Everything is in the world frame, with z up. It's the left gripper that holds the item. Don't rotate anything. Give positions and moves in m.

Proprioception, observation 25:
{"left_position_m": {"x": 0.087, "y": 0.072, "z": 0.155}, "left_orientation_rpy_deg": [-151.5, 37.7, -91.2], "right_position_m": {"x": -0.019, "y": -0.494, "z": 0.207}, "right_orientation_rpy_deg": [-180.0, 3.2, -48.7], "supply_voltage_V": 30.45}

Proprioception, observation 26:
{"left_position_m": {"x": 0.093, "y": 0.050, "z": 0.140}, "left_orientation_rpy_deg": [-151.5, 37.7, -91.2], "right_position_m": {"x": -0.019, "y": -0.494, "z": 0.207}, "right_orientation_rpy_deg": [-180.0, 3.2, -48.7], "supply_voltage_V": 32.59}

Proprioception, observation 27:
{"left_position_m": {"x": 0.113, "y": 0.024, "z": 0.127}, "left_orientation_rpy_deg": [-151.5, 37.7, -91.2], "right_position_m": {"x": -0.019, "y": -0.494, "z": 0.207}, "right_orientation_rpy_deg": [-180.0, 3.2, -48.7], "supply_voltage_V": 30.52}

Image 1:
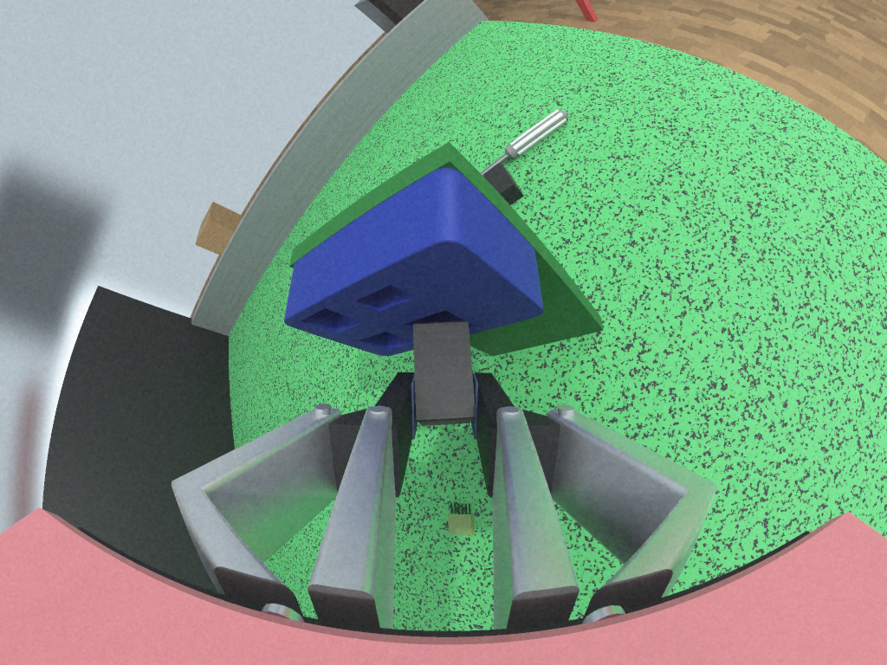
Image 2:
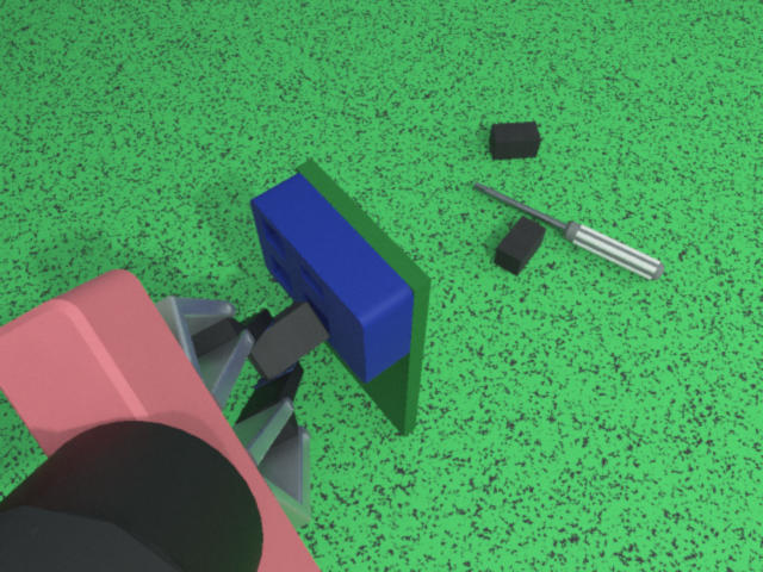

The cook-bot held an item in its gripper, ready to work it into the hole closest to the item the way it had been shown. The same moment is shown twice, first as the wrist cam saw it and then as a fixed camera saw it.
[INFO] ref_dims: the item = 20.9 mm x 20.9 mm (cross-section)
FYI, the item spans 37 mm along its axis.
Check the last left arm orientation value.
[-151.5, 37.7, -91.2]
